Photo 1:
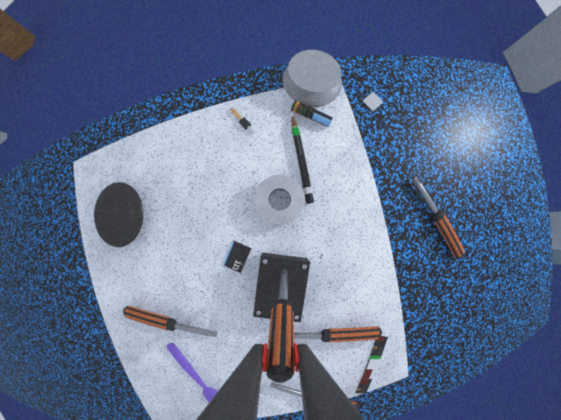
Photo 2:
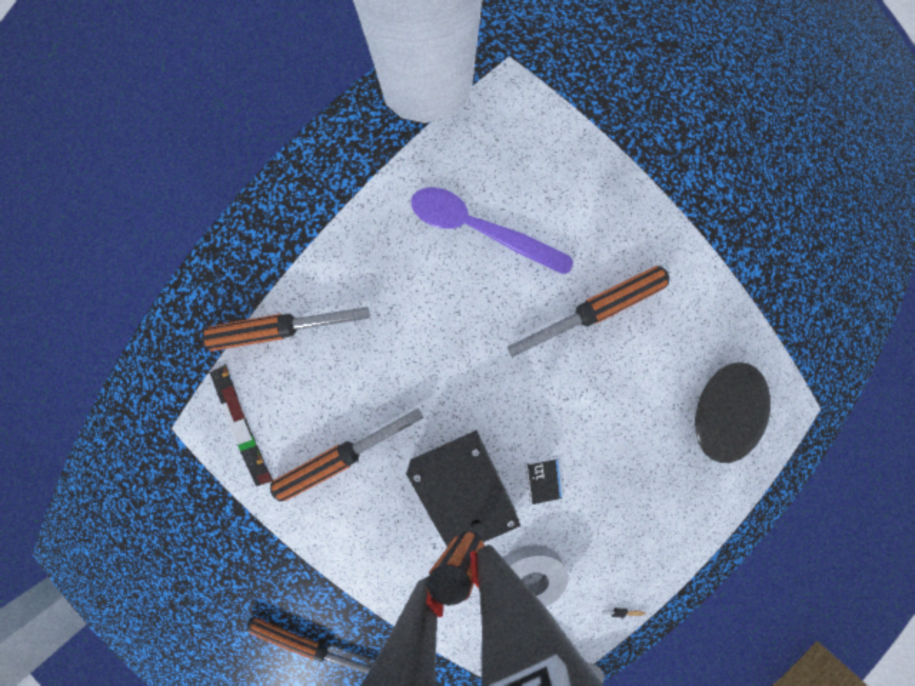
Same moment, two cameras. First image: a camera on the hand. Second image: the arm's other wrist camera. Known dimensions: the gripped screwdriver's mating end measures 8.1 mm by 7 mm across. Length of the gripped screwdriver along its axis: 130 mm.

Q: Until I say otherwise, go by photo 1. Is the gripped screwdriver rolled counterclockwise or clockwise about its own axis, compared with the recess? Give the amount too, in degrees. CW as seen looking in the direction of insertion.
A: Hard to tell from this view: probably between 21° clockwise and 11° counterclockwise. A closer look or another angle would help.
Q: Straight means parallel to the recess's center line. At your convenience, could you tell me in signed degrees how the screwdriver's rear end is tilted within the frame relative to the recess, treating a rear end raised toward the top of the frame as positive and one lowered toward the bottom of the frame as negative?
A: -20°
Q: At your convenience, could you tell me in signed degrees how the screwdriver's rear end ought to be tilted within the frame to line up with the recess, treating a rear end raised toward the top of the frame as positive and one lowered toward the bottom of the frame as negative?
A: +20°
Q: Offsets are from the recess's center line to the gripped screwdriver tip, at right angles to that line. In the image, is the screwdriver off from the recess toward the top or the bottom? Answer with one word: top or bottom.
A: top
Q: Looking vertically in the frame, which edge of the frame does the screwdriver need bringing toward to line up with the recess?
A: The bottom edge
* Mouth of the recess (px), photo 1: (283, 273)
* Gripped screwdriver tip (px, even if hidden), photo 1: (284, 271)
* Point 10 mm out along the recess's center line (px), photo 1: (284, 275)
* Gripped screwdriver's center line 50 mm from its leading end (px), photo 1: (282, 301)
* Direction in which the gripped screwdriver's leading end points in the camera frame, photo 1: [0.03, -0.30, 0.95]
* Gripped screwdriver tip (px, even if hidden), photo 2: (477, 527)
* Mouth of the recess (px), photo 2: (476, 524)
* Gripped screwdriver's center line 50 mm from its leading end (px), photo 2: (470, 543)
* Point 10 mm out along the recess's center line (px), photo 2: (477, 531)
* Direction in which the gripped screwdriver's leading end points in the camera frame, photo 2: [0.13, 0.27, 0.95]
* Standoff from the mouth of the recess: 2.0 mm
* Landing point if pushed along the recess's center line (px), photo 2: (477, 526)
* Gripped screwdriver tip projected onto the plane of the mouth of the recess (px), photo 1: (284, 271)
